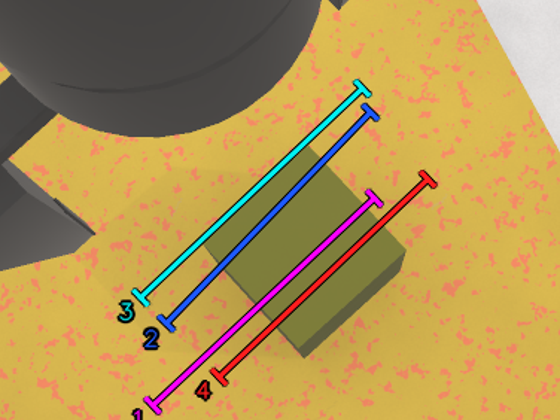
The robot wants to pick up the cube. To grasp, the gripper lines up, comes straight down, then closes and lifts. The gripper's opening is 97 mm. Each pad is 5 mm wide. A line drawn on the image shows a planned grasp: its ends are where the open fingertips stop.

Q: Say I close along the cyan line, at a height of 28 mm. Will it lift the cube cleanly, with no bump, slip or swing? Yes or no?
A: No
